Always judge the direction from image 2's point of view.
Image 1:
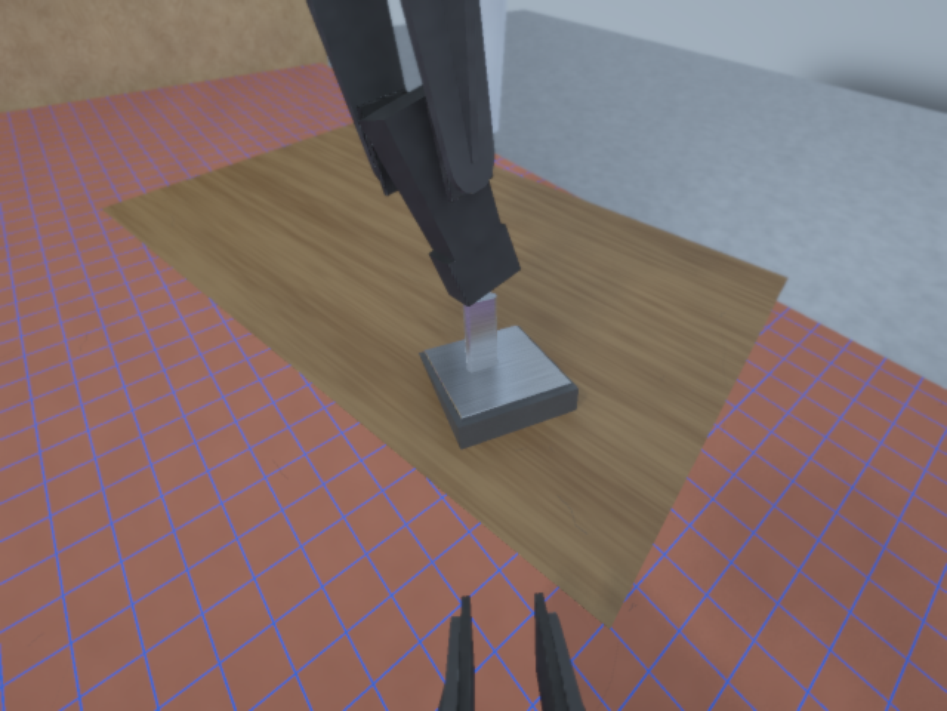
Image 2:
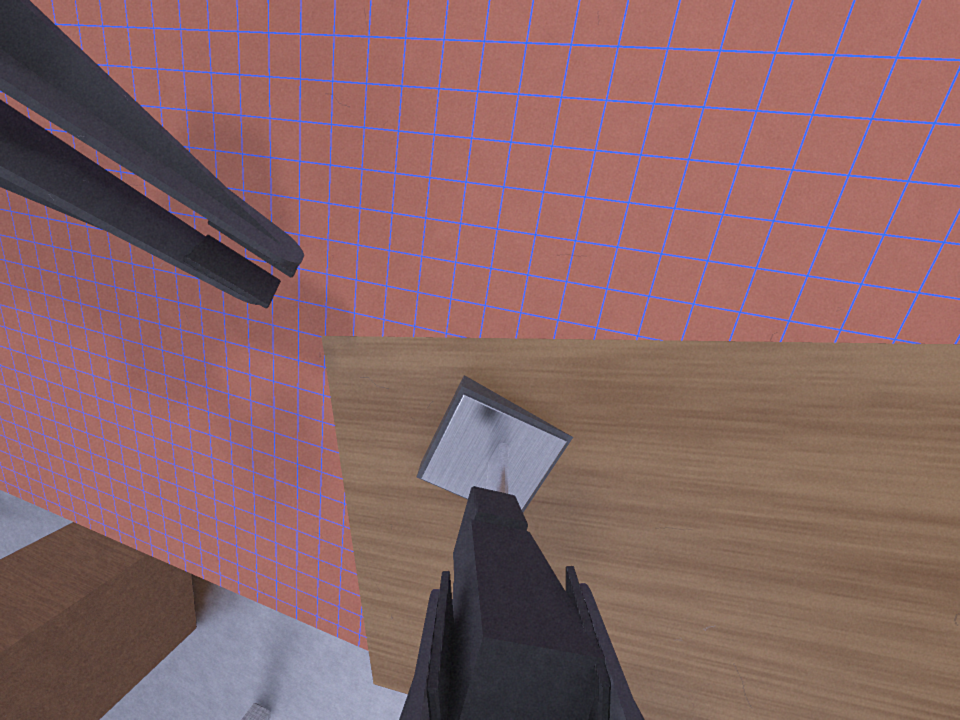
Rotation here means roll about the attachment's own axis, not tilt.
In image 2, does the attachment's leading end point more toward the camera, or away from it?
away
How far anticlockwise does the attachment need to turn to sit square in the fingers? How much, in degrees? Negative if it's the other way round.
18
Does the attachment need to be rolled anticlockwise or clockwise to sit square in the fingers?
anticlockwise
